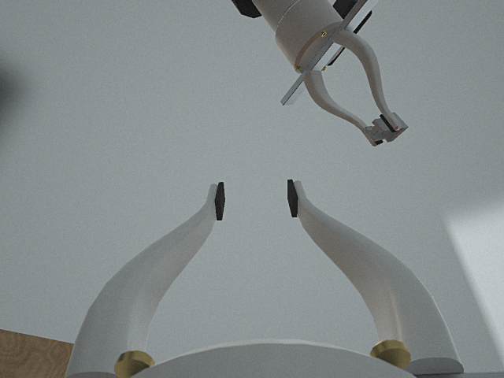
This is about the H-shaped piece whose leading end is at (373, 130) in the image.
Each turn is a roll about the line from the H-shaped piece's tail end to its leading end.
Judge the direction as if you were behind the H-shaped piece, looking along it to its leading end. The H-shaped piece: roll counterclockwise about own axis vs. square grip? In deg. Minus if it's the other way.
-4
